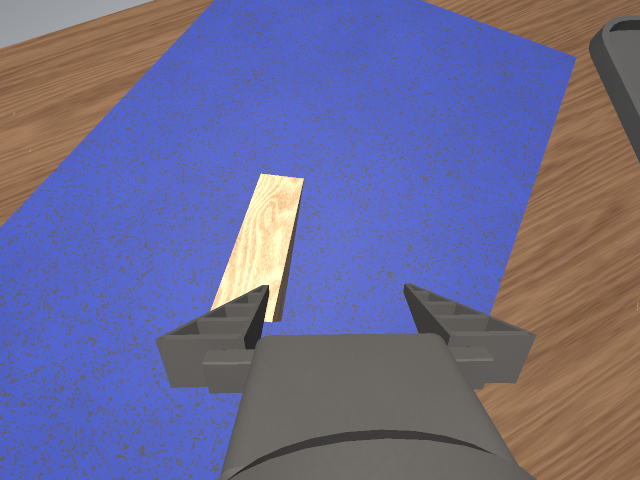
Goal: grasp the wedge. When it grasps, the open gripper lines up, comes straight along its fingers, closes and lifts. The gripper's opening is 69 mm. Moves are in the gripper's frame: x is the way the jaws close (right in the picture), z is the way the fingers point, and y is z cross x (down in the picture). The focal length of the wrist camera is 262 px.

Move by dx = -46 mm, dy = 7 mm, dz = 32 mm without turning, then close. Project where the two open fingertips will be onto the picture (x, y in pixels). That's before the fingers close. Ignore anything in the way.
(204, 269) and (313, 268)

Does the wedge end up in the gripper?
Yes

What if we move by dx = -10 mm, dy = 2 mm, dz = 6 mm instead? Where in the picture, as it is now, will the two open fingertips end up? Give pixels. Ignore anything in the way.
(252, 286) and (380, 285)

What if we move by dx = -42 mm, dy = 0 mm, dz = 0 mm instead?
(187, 289) and (322, 288)

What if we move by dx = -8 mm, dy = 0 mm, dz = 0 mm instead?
(253, 289) and (388, 287)

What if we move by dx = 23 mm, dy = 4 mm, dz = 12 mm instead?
(314, 282) and (437, 281)

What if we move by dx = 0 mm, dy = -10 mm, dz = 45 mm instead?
(279, 237) and (384, 236)

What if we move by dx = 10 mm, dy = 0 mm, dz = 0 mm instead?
(289, 288) and (423, 287)
